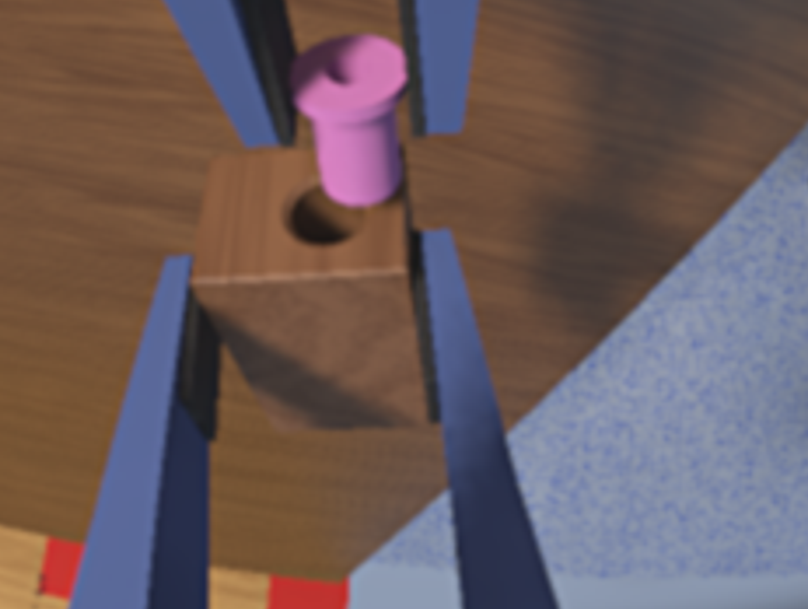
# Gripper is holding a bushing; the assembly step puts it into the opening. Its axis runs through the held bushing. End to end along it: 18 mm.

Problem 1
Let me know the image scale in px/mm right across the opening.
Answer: 7.2

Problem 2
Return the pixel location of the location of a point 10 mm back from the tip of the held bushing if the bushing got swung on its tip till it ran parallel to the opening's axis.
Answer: (352, 125)

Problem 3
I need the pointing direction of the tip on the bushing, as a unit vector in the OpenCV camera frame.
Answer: [0.04, 0.65, 0.76]

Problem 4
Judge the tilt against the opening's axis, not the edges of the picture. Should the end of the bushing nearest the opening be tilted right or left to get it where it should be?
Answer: right

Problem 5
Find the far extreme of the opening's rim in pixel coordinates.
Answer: (321, 179)

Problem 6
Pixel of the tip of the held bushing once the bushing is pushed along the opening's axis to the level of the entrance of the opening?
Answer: (367, 206)

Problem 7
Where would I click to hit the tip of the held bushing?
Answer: (361, 176)

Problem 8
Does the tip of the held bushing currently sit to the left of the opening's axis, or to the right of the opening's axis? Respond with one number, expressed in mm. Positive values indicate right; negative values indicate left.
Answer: 5.5

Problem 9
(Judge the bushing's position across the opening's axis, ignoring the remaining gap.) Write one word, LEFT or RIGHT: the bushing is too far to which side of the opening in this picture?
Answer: RIGHT

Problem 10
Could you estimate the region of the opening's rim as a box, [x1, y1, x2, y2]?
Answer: [288, 178, 365, 240]

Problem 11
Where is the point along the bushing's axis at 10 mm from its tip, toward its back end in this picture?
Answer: (354, 120)

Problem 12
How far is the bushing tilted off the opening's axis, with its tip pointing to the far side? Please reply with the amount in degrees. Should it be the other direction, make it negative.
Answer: -4.6

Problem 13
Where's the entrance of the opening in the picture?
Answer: (326, 208)
